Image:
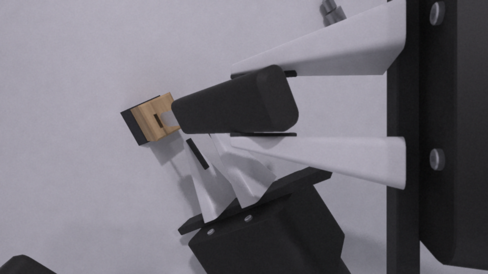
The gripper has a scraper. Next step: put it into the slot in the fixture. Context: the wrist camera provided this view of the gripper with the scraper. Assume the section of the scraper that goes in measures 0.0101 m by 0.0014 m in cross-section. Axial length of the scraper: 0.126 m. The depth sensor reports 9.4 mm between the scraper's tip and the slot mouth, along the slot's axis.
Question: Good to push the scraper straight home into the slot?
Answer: Yes. It's lined up and straight, so guide it straight in.
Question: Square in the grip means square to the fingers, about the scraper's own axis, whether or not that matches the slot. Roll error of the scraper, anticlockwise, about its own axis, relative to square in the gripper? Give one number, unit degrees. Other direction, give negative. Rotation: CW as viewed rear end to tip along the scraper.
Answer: 29
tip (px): x=162, y=120
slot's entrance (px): x=158, y=121
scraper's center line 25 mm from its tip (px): x=173, y=118
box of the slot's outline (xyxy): [153, 113, 163, 128]
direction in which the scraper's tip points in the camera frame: [-0.55, 0.00, 0.84]
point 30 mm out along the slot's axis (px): x=171, y=118
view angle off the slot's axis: 16 degrees
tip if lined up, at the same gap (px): x=162, y=120
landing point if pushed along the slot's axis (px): x=158, y=120
